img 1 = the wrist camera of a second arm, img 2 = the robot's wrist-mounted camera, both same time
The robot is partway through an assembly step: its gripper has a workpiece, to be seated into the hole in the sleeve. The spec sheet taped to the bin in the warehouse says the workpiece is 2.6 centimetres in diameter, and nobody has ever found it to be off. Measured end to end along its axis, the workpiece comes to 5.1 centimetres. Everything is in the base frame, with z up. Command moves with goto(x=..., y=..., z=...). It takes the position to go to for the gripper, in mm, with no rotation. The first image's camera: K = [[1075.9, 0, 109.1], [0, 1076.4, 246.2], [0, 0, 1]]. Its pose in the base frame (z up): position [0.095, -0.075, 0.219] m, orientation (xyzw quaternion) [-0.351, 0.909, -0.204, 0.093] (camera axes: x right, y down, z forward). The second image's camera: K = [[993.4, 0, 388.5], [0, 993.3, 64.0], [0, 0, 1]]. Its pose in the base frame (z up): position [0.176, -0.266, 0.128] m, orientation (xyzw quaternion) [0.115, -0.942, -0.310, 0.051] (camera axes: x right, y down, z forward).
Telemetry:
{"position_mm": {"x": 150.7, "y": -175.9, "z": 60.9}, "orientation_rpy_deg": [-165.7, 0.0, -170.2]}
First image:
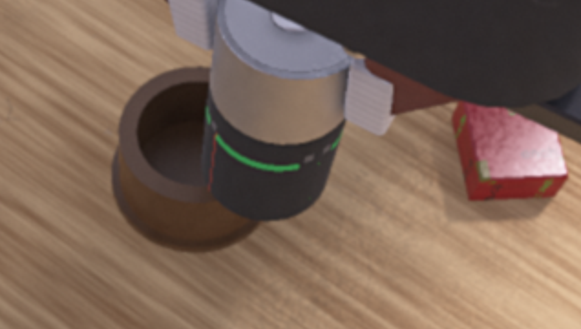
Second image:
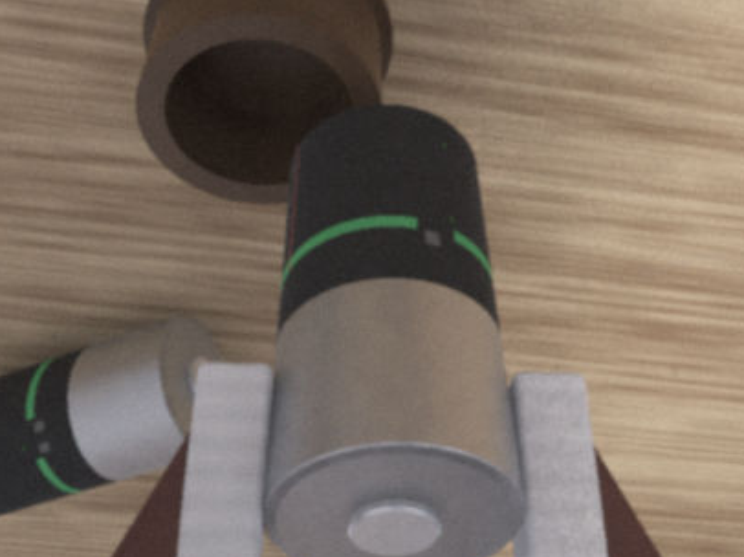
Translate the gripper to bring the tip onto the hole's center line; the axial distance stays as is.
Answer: goto(x=168.8, y=-176.6, z=60.9)

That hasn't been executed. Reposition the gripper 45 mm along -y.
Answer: goto(x=150.7, y=-220.9, z=60.9)
